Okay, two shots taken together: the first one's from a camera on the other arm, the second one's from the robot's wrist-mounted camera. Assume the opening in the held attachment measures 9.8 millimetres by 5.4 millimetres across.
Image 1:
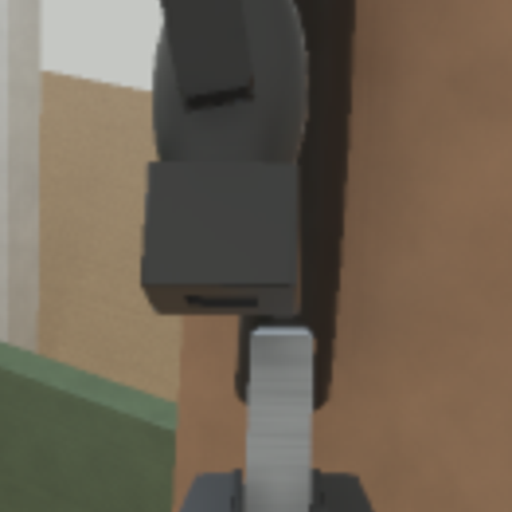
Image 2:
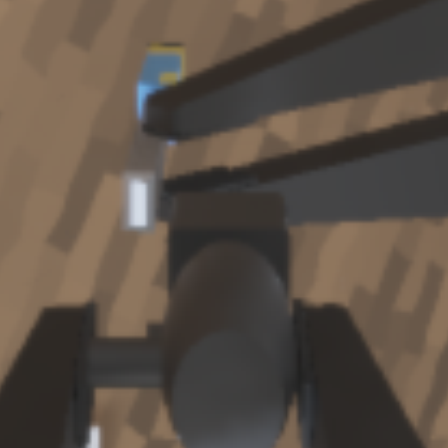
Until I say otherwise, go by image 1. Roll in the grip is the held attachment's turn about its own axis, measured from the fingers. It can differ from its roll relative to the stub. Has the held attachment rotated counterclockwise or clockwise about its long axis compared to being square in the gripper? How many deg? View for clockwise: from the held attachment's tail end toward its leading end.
0°
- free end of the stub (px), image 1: (283, 330)
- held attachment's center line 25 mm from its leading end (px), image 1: (228, 132)

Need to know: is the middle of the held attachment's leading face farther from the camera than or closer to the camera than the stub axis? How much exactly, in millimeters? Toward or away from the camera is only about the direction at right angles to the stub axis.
closer, 13 mm

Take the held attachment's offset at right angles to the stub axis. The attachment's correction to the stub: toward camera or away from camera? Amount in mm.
Away from camera, 13 mm.
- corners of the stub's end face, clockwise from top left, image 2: (131, 182), (146, 182), (146, 226), (130, 226)
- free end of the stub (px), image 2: (138, 204)
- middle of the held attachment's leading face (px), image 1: (222, 301)

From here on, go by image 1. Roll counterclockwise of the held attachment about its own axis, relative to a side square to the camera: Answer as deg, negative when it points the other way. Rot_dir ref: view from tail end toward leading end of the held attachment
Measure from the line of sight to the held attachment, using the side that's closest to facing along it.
-5

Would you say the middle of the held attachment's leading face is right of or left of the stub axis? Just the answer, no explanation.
left
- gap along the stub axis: 1 mm
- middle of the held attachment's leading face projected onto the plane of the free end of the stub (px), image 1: (221, 308)
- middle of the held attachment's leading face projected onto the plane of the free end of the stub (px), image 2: (228, 256)
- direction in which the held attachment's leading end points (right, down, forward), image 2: [0.02, -0.17, 0.99]
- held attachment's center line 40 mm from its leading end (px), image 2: (228, 375)
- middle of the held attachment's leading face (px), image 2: (228, 258)
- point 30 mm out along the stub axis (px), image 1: (289, 140)
